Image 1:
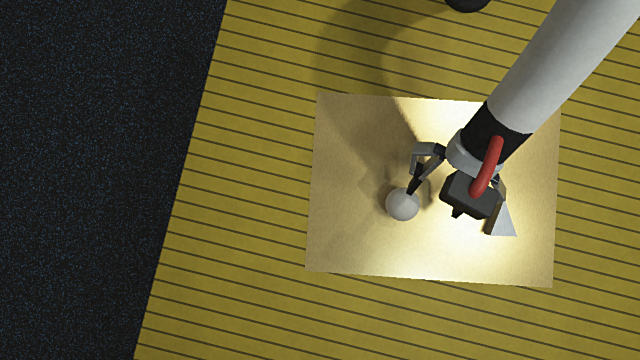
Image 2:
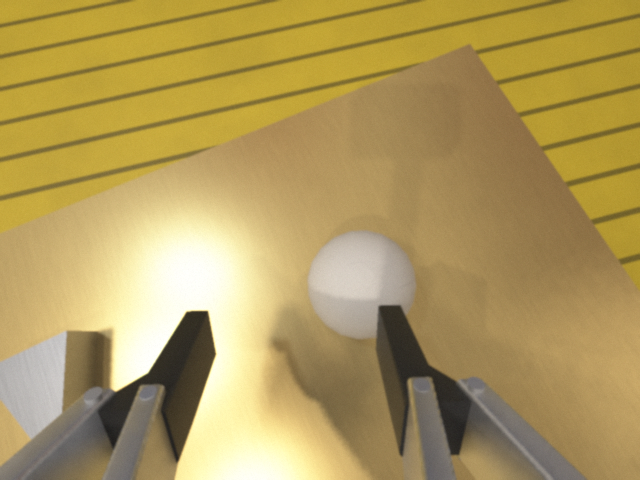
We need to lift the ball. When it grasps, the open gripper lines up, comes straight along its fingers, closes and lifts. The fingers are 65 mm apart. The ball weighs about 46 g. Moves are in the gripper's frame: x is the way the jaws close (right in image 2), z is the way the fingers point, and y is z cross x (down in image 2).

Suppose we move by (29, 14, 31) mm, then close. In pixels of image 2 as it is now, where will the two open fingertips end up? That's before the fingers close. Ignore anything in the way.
(292, 312) and (424, 308)

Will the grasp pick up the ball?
Yes.

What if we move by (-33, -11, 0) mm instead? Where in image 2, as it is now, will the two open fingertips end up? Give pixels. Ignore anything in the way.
(121, 312) and (291, 308)

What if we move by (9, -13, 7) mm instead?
(234, 295) and (397, 291)

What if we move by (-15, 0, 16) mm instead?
(188, 310) and (337, 306)

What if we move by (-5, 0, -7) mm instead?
(195, 346) and (367, 341)

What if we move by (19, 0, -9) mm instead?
(258, 348) and (431, 343)

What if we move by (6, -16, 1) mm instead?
(224, 298) and (394, 294)

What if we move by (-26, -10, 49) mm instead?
(184, 254) and (312, 251)
